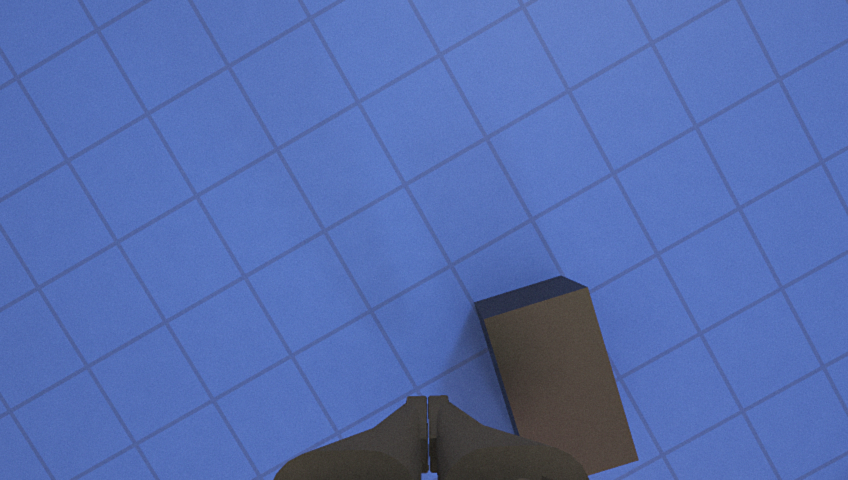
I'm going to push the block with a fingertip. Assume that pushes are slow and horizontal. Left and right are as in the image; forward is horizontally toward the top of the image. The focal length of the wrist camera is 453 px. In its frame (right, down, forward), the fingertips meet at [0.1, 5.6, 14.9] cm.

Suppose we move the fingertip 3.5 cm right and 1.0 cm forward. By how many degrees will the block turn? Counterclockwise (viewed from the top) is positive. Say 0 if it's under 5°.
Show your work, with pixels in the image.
The push goes from [427, 410] to [534, 381].
In the image, it goes mostly right.
The center of mass is at [549, 375].
The push's line passes through the center of mass.
Pushing right, through the center of mass, slides it with almost no turn.
Answer: 0
